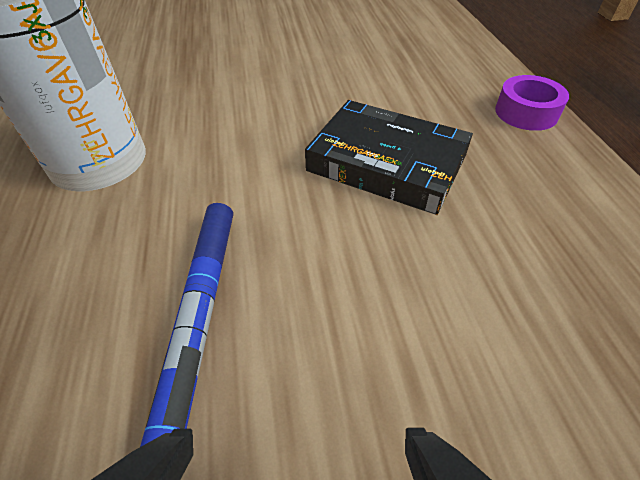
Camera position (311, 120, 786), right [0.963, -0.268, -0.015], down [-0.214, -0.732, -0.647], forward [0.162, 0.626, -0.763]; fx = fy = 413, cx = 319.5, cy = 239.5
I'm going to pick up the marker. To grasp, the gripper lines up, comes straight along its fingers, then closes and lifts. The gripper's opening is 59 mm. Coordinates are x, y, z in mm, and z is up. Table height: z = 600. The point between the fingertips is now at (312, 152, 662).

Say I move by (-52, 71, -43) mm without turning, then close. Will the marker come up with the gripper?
No
